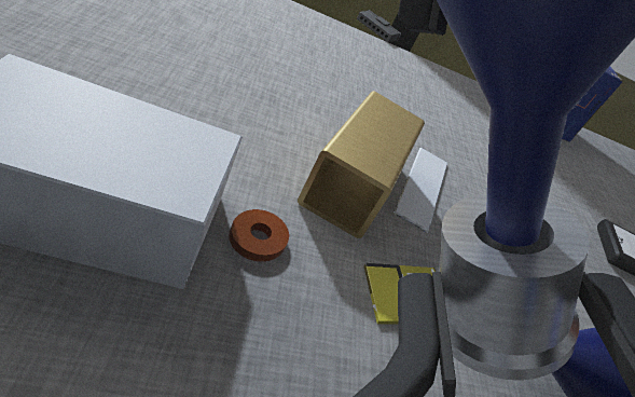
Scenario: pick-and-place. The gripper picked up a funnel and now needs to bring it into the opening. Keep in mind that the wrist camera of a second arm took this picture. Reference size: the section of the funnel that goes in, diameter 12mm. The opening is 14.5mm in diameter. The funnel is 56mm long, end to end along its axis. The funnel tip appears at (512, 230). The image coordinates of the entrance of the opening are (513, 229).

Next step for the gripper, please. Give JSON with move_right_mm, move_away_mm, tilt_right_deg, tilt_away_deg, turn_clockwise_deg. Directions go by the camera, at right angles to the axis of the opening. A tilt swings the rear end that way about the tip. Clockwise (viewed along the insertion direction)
{"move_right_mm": 0.2, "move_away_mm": 0.6, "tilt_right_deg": 0, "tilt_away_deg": 0, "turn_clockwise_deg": 0}
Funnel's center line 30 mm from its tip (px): (533, 69)
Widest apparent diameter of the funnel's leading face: 54 px
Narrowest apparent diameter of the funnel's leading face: 30 px
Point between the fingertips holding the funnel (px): (540, 43)
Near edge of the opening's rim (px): (510, 253)
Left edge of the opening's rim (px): (473, 223)
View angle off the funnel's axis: 55°
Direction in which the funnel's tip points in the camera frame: [0.01, 0.89, 0.45]
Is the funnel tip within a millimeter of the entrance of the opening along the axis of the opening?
Yes
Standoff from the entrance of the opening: 0.2 mm
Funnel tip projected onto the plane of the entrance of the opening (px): (512, 231)
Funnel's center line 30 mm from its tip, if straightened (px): (532, 70)
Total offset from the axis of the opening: 0.7 mm
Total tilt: 0°
